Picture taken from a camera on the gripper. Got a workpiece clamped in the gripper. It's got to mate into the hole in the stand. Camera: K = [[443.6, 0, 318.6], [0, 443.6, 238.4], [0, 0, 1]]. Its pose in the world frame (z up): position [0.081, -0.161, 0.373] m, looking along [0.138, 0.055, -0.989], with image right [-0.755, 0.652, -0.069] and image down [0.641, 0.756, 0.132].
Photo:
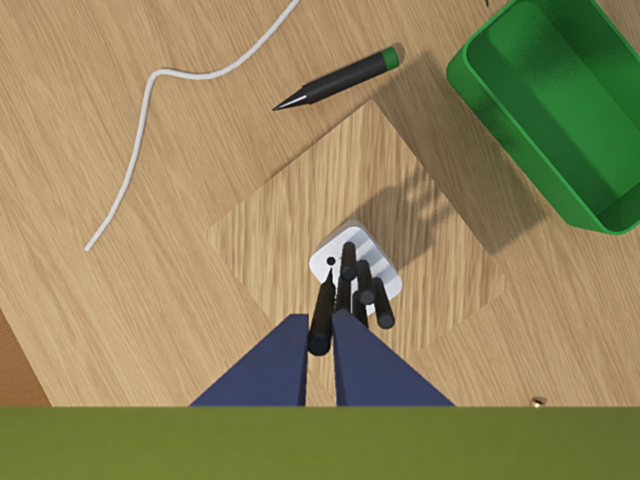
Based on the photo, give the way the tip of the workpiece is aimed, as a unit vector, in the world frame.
[0.00, -0.01, -1.00]
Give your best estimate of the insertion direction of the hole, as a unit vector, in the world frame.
[0.00, 0.00, -1.00]
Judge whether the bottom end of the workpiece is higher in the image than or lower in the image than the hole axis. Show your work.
Tip at (331, 268), hole at (331, 261)
Gap along the axis ≈ 8.0 mm
Pushed straight in, it lands at (332, 265)
Its miss has a component of 4.2 px down in the image
Scale that way ≈ 1.68 px/mm
Offset = 4.2 / 1.68 = 2.5 mm
Answer: lower
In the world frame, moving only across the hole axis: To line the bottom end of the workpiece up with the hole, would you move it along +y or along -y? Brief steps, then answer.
Move right ≈ -0.6 mm, along [-0.76, 0.65, 0.00]
Move down in the image ≈ -2.5 mm, along [0.65, 0.76, 0.00]
y: -0.6 × 0.65 + -2.5 × 0.76 = -2.3 mm
Answer: -y
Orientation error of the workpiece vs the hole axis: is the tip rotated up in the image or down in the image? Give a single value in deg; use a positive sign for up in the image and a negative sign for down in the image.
0
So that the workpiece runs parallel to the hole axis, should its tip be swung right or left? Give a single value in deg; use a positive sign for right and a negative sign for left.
0
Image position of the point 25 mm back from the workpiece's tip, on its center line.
(329, 277)
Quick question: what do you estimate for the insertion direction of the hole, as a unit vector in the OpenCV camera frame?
[0.07, -0.13, 0.99]
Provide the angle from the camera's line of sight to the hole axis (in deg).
11
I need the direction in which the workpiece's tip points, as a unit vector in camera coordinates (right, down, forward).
[0.06, -0.14, 0.99]
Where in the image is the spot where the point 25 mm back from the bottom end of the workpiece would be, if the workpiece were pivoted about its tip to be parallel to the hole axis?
(329, 277)
